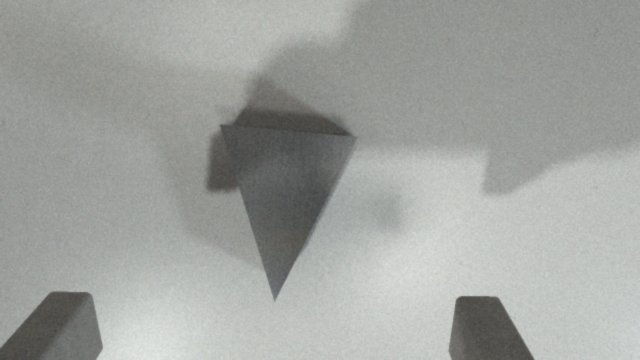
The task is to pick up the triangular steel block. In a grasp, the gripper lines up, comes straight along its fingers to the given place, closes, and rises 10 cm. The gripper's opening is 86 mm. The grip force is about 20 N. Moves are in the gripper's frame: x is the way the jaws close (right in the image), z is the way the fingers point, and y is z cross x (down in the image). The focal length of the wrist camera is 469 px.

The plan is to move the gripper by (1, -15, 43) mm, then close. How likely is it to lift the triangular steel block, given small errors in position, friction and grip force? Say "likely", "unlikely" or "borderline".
unlikely
